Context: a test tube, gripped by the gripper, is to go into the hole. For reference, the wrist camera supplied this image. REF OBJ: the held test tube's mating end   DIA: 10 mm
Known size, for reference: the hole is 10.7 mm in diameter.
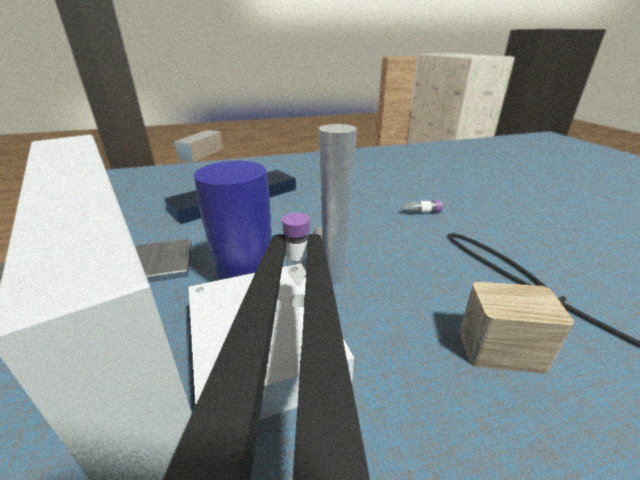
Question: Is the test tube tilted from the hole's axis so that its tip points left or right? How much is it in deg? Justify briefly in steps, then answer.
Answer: Tip at (298, 284)
30 mm back along its center line: (296, 231)
If it were straight, that would be at (296, 231)
The difference has a component of 0.0 px left
At about 2.26 px/mm, that's 0.0 / 2.26 = 0.0 mm
Its back end leans asin(0.0 / 30) = 0° that way
=> 0°
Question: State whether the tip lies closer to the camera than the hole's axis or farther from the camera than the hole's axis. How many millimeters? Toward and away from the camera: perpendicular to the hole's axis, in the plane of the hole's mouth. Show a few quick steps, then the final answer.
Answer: Tip at (298, 284), hole at (299, 300)
Gap along the axis ≈ 14.9 mm
Pushed straight in, it lands at (299, 307)
Its miss has a component of 7.0 px closer to the camera
Scale that way ≈ 1.3 px/mm
Offset = 7.0 / 1.3 = 5.4 mm
=> closer, 5.4 mm
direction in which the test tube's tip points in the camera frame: [0.00, 0.86, 0.52]
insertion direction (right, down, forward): [0.00, 0.86, 0.52]
